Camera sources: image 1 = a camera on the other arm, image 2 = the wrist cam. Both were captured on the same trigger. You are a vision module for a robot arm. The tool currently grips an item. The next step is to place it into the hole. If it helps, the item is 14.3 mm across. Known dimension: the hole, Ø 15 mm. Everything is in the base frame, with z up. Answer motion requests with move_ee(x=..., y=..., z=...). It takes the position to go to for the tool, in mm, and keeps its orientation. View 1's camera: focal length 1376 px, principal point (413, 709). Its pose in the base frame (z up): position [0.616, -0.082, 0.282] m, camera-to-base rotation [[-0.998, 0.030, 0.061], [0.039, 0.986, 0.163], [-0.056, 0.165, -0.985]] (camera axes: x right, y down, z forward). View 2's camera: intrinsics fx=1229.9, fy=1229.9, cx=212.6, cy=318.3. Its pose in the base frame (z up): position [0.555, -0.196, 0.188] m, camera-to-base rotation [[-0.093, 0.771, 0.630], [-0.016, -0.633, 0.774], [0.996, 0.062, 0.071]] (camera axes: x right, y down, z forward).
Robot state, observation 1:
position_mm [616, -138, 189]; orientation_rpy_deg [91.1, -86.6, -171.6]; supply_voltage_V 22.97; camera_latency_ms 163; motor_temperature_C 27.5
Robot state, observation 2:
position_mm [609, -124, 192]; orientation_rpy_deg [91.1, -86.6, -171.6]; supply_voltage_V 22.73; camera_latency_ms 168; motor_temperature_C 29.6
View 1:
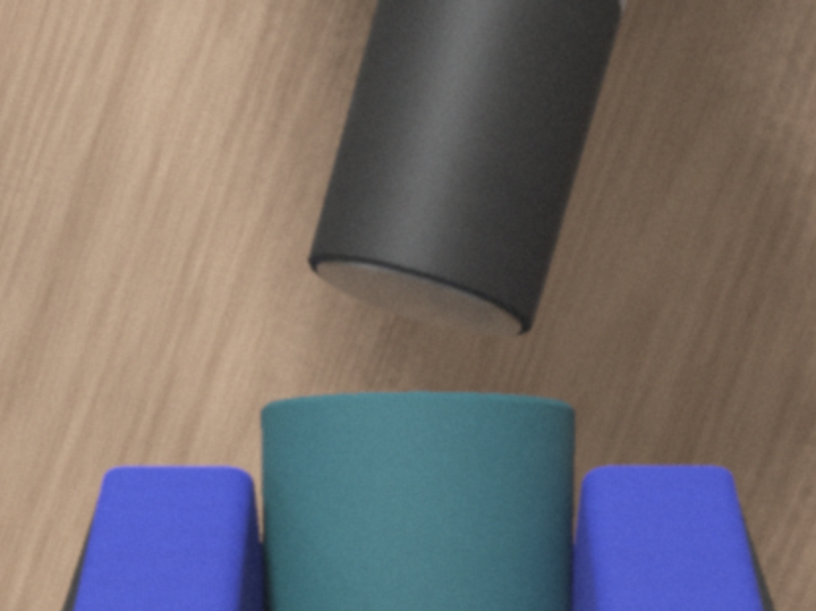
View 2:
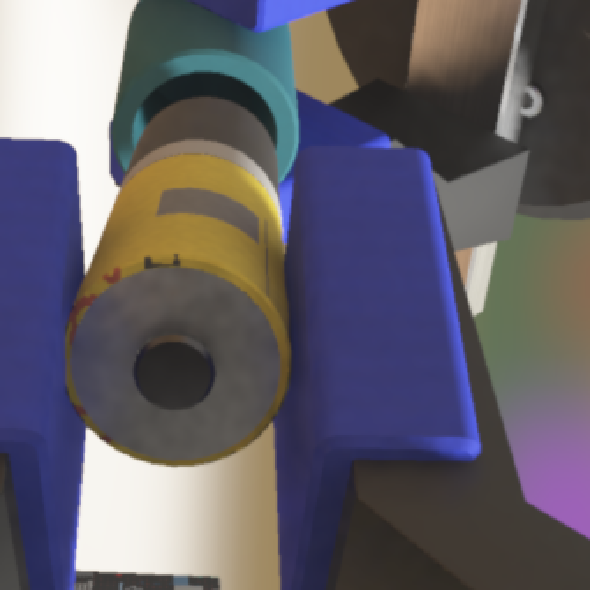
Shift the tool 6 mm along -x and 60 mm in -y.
move_ee(x=603, y=-184, z=192)

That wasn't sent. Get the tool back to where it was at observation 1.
move_ee(x=616, y=-138, z=189)
